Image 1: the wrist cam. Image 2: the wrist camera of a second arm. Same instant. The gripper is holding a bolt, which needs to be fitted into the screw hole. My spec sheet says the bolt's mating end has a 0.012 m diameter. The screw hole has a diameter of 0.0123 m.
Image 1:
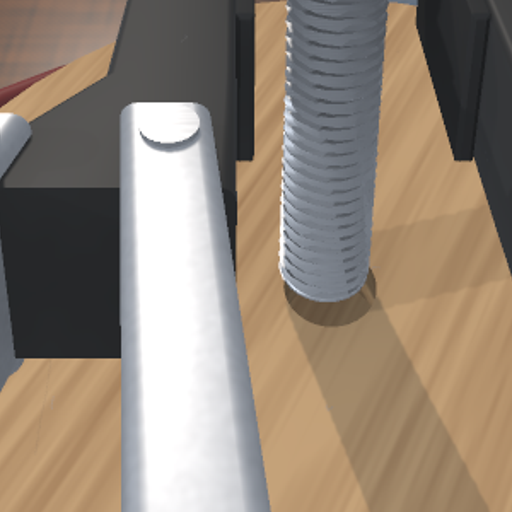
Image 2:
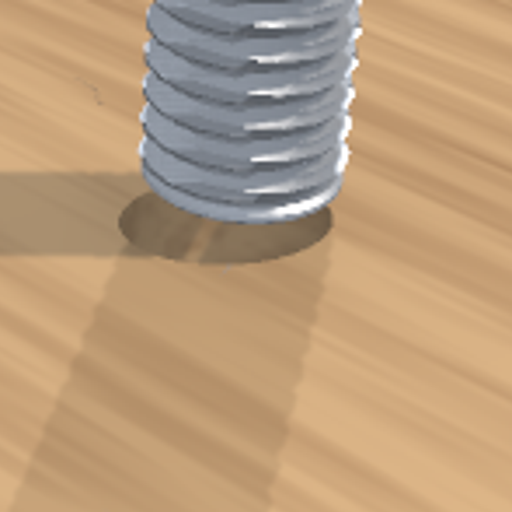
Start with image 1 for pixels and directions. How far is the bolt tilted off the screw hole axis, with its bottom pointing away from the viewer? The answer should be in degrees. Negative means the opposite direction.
-7
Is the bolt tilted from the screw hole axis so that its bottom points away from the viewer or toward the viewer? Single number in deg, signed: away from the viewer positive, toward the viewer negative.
-7
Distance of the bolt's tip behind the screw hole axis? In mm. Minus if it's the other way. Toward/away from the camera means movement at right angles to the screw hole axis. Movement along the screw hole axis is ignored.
1
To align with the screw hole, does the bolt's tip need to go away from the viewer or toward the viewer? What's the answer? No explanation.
toward
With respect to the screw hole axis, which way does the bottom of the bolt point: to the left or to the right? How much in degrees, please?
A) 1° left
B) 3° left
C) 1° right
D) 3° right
B
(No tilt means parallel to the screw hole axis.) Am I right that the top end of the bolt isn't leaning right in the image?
No
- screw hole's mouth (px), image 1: [329, 285]
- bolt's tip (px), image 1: [323, 269]
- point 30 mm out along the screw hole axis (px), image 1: [328, 123]
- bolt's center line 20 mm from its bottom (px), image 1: [329, 150]
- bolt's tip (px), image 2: [241, 176]
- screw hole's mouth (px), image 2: [226, 219]
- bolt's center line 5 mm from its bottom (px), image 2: [247, 93]
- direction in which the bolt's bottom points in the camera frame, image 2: [-0.09, 0.74, 0.67]
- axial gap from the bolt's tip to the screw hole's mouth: 2 mm
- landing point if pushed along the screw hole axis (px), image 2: [242, 216]
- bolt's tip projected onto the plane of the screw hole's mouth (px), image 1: [323, 280]
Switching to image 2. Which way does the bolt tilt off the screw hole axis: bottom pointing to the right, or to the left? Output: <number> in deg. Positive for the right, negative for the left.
-5
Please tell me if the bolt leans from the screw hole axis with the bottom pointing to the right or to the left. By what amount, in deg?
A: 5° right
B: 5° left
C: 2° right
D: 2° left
B
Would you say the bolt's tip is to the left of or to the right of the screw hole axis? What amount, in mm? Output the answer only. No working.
1 mm right
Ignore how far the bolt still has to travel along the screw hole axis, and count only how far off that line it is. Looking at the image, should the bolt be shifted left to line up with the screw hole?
Yes
